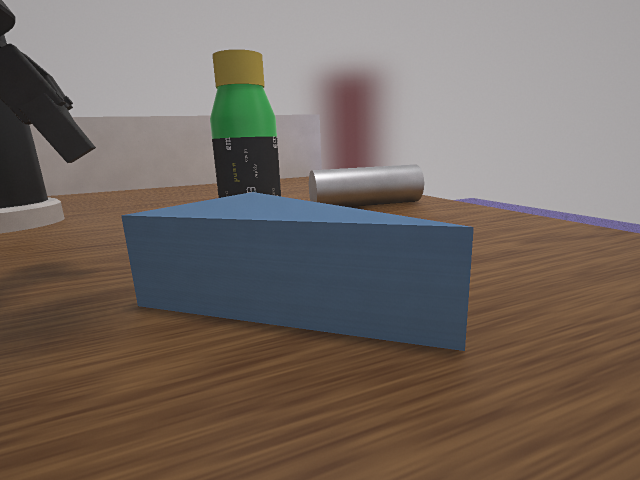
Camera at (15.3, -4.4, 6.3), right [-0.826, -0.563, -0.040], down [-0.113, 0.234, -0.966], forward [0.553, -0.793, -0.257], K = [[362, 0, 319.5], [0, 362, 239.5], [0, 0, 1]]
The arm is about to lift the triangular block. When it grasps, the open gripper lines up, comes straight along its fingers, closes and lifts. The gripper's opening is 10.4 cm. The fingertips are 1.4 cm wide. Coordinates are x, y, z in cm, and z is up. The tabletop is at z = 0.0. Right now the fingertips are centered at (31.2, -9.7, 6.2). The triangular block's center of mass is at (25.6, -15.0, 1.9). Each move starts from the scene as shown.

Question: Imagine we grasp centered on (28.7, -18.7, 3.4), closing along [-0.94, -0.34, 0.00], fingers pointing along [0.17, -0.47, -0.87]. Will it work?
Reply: No.

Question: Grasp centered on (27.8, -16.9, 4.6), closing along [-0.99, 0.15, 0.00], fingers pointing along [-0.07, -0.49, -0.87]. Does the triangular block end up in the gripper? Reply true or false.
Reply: false
